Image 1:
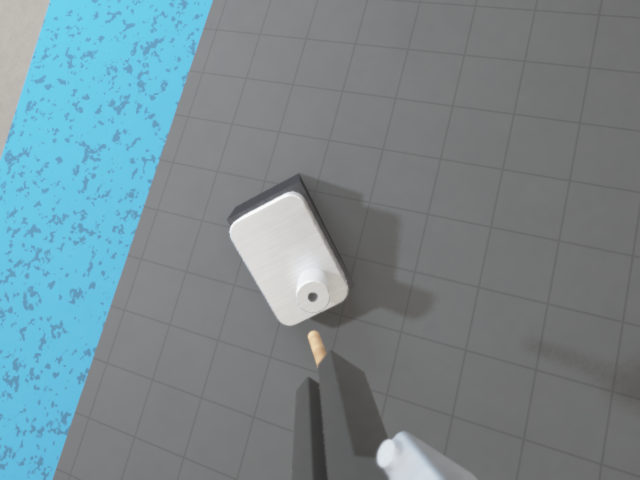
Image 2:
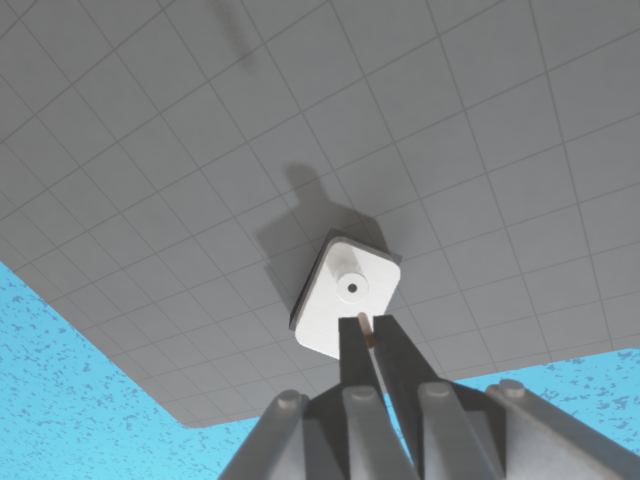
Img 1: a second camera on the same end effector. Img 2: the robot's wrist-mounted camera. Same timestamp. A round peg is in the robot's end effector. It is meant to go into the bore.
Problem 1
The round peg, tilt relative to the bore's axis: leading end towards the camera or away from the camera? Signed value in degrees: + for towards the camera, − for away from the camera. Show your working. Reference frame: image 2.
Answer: Leading end at (362, 317)
30 mm back along its center line: (366, 334)
If it were straight, that would be at (372, 348)
The difference has a component of 14.9 px towards the camera
At about 2.59 px/mm, that's 14.9 / 2.59 = 5.8 mm
Its tail end leans asin(5.8 / 30) = 11° that way, so its leading end points away from the camera
=> -11

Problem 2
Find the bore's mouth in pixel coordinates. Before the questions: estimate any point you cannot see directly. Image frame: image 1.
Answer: (312, 297)

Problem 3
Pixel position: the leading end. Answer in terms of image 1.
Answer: (313, 335)

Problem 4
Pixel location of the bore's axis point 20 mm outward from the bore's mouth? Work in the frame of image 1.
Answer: (312, 311)

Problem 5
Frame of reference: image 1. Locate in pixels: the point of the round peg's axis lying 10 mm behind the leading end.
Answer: (318, 348)

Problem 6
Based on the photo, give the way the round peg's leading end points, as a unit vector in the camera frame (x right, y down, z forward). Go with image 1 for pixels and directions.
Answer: [-0.18, -0.25, 0.95]

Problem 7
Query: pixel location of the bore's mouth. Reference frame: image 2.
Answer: (352, 288)

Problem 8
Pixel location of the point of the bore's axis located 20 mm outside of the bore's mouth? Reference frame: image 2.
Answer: (356, 300)

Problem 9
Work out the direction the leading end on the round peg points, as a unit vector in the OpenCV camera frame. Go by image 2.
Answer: [0.08, 0.01, 1.00]

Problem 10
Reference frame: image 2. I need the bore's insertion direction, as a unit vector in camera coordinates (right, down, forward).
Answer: [0.01, -0.17, 0.99]

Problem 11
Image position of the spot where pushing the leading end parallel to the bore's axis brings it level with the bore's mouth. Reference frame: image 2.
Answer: (352, 287)

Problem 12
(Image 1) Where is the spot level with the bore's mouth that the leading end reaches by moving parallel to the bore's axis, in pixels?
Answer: (313, 297)
